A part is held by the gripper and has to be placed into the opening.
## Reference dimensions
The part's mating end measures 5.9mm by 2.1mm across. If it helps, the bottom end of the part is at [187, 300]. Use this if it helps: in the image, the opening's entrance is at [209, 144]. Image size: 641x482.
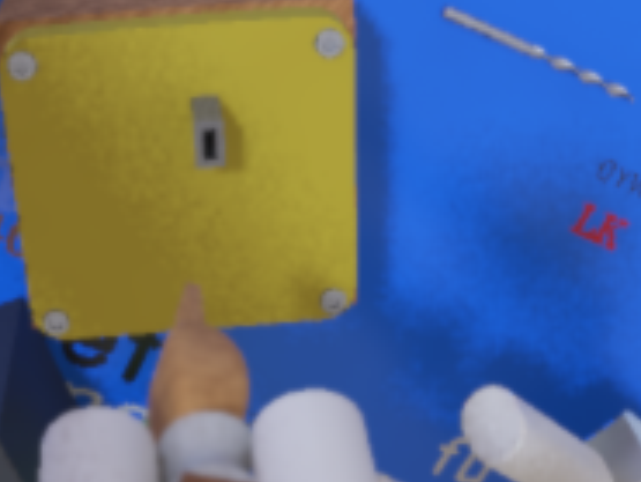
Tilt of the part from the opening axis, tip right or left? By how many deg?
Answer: Left, 1°

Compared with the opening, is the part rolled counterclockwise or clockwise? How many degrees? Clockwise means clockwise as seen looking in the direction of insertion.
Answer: Can't tell exactly from this view: probably between 32° clockwise and 2° clockwise. A closer look or another angle would help.

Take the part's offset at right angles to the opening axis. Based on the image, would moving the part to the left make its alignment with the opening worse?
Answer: Yes

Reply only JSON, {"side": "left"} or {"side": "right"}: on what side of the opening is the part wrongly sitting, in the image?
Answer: {"side": "left"}

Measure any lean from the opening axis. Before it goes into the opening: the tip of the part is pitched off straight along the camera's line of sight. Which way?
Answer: Toward the lens

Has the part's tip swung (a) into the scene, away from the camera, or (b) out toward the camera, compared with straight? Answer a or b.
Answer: b

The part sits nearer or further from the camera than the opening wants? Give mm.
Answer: Nearer, 2.2 mm.

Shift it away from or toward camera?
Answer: Away
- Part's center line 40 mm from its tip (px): [205, 478]
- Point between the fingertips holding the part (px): [204, 451]
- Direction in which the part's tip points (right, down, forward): [-0.09, -0.53, 0.85]
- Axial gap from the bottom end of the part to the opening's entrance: 67.2 mm
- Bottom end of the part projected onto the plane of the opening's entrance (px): [176, 137]
